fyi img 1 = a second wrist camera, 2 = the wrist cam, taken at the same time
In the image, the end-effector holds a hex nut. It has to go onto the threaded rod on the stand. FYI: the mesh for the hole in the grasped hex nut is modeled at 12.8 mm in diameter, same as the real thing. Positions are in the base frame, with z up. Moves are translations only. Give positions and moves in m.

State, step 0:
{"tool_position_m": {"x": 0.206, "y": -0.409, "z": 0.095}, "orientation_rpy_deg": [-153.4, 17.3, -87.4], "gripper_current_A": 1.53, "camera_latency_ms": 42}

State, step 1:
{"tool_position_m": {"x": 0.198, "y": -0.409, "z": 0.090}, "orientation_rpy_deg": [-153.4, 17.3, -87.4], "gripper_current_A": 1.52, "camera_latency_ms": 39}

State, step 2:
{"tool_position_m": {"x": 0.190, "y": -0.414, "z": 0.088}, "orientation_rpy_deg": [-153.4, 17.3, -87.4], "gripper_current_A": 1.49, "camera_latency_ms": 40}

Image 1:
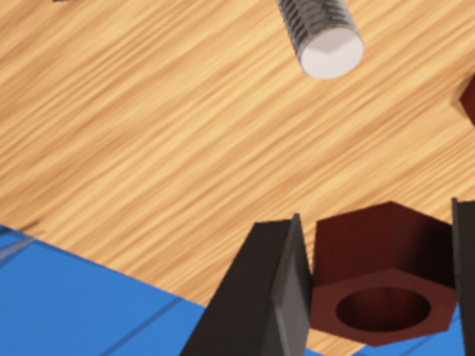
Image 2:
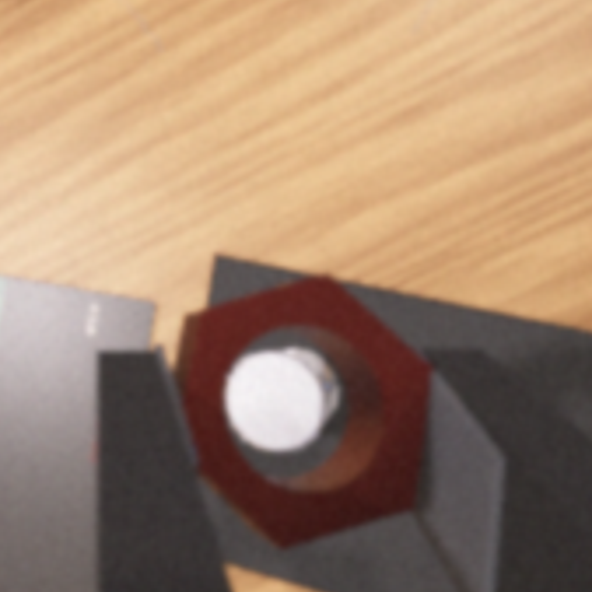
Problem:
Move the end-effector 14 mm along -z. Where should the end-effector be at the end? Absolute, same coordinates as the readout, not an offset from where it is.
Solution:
{"x": 0.190, "y": -0.414, "z": 0.074}

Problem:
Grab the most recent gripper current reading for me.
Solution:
1.49 A

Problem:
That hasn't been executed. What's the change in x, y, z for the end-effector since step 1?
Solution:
{"x": -0.008, "y": -0.005, "z": -0.002}
